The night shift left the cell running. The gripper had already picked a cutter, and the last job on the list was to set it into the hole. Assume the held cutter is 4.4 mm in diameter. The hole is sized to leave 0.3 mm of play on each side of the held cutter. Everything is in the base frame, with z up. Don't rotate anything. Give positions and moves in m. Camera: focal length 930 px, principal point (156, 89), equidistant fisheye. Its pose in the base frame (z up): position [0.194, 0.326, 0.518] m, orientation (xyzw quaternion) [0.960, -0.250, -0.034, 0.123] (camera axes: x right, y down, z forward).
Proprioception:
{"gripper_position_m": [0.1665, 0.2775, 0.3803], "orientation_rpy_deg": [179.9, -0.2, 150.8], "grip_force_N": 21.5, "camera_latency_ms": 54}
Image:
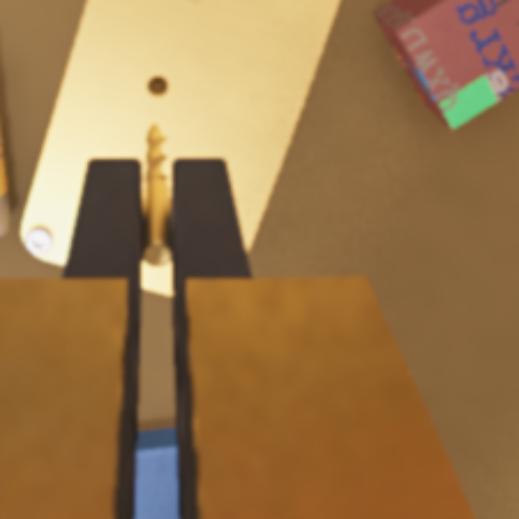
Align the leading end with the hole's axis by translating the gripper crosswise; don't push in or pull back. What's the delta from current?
[0.0001, -0.0001, 0.0000]
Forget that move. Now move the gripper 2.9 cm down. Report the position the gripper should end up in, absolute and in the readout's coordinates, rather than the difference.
[0.1665, 0.2775, 0.3513]
